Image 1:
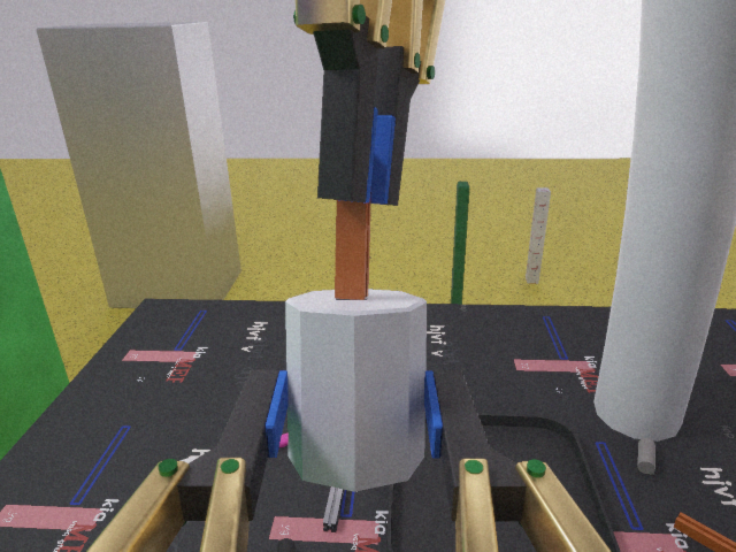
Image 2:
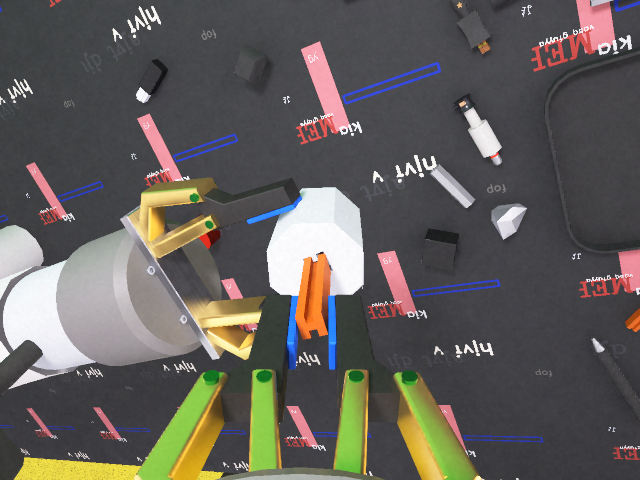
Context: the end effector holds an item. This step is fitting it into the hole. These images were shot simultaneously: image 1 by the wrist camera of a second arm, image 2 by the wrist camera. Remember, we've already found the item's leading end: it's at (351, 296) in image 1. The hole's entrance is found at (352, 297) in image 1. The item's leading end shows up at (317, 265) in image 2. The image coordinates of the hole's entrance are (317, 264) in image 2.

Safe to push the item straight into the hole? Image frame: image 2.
Not yet. Turn the item 10° counterclockwise, as seen from its rear end. Then guide it straight in.
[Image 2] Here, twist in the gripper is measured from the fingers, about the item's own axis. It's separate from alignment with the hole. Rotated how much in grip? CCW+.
+15°
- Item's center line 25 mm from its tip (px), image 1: (353, 218)
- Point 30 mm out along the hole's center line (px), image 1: (351, 203)
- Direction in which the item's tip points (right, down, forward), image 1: [-0.03, 0.99, 0.13]
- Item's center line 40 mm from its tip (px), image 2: (312, 316)
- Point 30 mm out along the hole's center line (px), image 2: (313, 299)
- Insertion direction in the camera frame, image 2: [0.04, -0.39, 0.92]
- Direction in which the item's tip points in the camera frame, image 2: [0.04, -0.41, 0.91]
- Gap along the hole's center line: 0.3 mm
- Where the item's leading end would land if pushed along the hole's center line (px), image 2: (317, 264)
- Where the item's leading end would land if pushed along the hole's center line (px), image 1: (351, 297)
